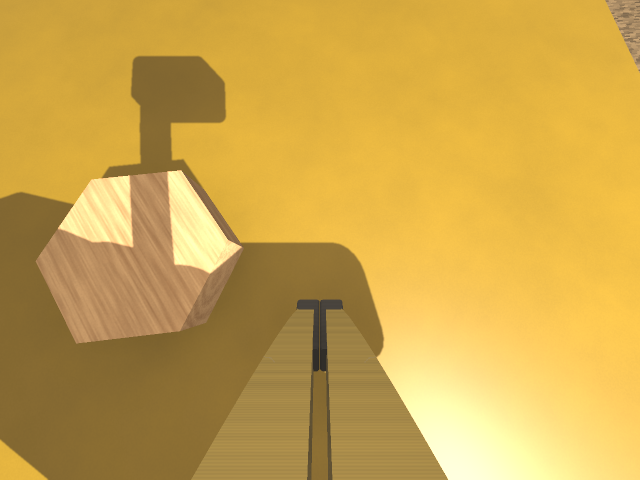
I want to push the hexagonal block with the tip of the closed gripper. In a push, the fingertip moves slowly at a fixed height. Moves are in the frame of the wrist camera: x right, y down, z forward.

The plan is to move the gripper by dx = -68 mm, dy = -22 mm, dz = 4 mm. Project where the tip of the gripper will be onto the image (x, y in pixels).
[174, 261]

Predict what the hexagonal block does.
It slides along with almost no turn.
